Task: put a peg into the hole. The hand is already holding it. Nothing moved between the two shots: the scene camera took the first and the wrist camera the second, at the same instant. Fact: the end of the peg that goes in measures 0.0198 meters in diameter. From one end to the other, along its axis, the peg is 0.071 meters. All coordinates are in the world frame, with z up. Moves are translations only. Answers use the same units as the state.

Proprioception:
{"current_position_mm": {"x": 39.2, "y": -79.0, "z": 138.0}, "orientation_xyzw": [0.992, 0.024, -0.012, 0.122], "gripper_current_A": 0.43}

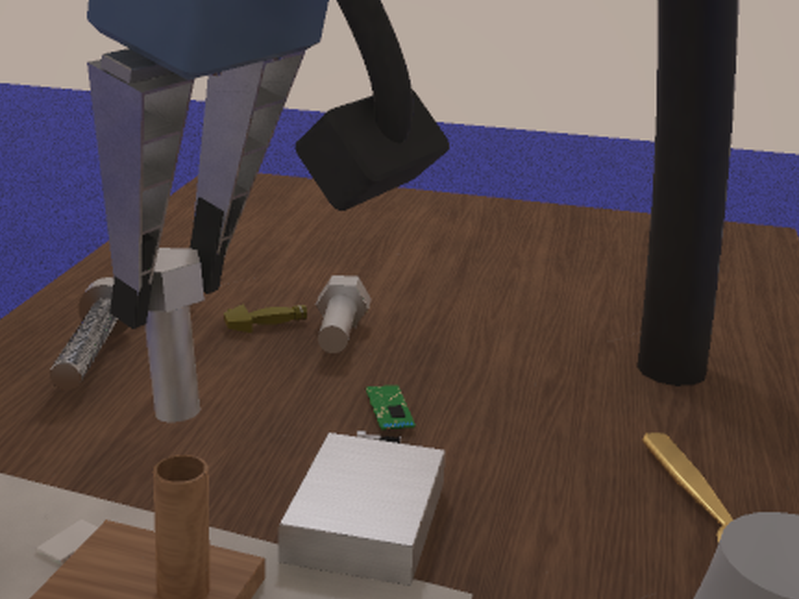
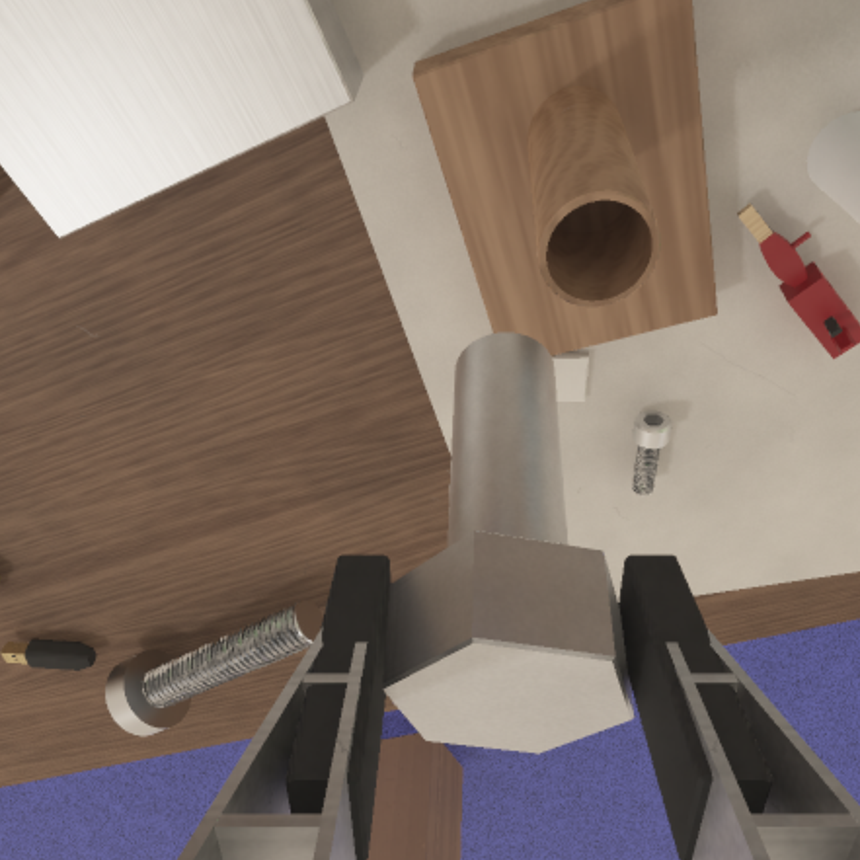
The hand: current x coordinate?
39.2

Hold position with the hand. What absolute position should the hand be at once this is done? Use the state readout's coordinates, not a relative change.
{"x": 39.2, "y": -79.0, "z": 138.0}

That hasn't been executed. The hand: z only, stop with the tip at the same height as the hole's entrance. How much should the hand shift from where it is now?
{"x": 0.0, "y": 0.0, "z": -12.8}

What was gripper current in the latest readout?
0.43 A
